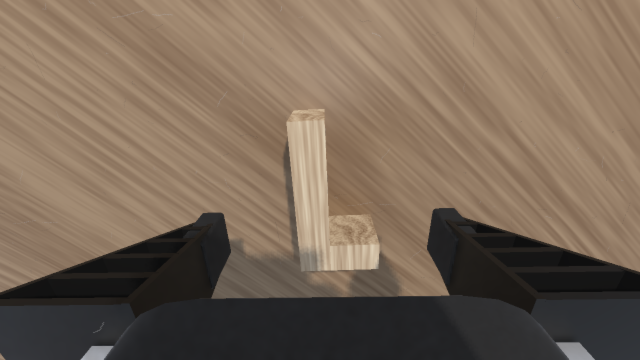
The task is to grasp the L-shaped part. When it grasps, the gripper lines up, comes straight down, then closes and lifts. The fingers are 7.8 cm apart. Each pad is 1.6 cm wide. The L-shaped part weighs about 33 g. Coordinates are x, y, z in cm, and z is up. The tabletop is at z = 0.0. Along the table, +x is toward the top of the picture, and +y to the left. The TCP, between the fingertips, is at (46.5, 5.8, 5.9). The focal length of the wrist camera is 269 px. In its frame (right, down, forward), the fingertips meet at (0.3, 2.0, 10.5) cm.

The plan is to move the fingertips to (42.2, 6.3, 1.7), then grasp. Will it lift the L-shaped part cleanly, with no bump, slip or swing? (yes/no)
yes

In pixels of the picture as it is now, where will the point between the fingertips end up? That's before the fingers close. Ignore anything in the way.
(318, 252)

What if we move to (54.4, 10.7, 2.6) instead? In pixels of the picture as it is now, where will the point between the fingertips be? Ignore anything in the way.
(202, 11)
